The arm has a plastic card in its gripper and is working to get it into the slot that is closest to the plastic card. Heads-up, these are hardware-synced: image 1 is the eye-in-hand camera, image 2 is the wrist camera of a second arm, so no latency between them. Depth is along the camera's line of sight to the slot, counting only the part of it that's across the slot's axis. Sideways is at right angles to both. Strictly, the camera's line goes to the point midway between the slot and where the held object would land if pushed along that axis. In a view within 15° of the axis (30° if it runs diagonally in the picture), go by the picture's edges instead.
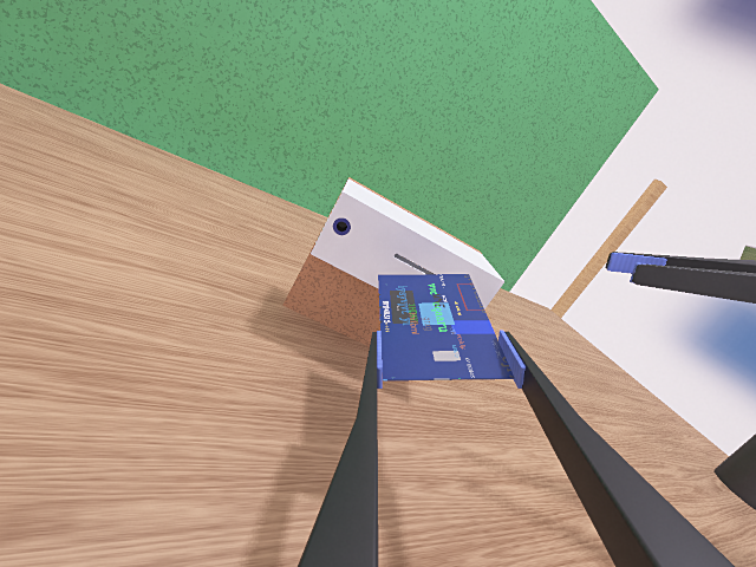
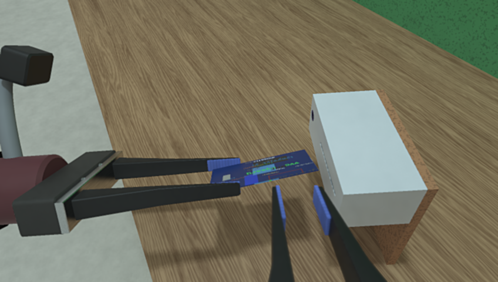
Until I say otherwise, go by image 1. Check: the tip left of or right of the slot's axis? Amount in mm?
left, 5.4 mm

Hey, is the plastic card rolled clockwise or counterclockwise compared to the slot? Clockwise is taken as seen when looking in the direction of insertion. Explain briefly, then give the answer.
Across its tip, its midline runs from [380, 275] to [466, 274]
Matched to the slot, that would run from [386, 256] to [458, 292]
So it's rolled about 29° counterclockwise
Answer: counterclockwise

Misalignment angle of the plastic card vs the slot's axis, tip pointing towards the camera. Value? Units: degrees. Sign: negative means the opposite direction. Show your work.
Tip at [423, 274]
50 mm back along its center line: [435, 326]
If it were straight, that would be at [435, 311]
The difference has a component of 14.1 px away from the camera
At about 1.85 px/mm, that's 14.1 / 1.85 = 7.6 mm
Its rear end leans asin(7.6 / 50) = 9° that way, so its tip points towards the camera
Answer: 9

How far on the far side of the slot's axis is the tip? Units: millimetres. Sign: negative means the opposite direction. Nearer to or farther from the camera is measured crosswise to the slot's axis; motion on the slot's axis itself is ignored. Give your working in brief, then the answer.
Image 1: tip at [423, 274], slot at [433, 275]
Image 2: tip at [311, 158], slot at [327, 166]
Let g be the gap along the axis, d the offset away from image 1's camera, and s the offset to the right in image 1
s ≈ -5.4 mm
In image 1 it looks -2.6 mm out along the axis: 0.38 g + 0.92 d + 0.03 s = -2.6
In image 2 it looks 12.4 mm out along the axis: 0.97 g - 0.23 s = 12.4
Solving: g = 11.5 mm, d = -7.4 mm
Answer: -7.4

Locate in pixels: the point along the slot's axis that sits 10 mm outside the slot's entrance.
[435, 281]

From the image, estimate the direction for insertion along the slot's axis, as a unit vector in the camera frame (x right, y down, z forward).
[-0.01, -0.37, 0.93]

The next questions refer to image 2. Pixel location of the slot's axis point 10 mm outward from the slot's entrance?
[314, 167]

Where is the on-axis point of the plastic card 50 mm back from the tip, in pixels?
[252, 171]

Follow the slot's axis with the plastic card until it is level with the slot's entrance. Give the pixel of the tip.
[324, 158]

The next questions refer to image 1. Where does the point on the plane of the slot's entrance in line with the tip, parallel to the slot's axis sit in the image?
[421, 268]

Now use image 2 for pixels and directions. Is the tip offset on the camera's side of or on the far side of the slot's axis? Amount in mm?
far side, 5.6 mm

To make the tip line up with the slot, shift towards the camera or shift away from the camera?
towards
